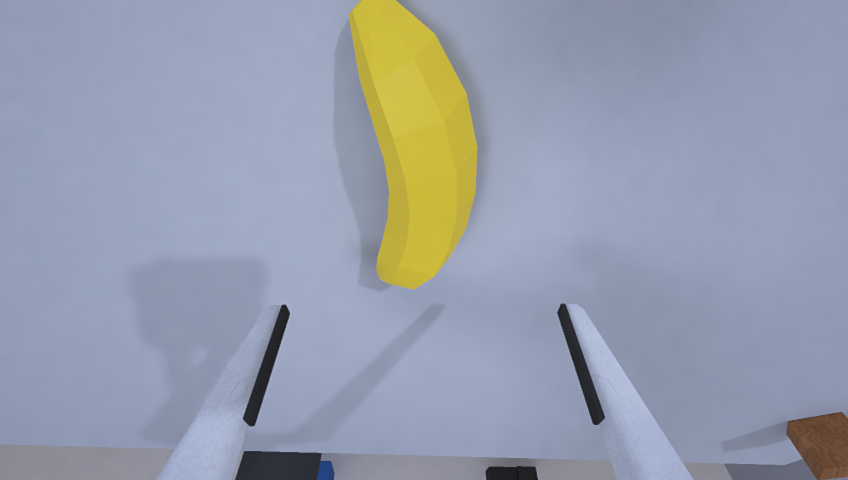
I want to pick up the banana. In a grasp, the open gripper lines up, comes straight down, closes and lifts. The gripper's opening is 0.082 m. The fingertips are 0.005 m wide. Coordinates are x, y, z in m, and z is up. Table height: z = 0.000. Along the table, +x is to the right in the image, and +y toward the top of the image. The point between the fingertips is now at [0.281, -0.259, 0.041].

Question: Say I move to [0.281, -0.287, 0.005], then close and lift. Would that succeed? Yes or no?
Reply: No
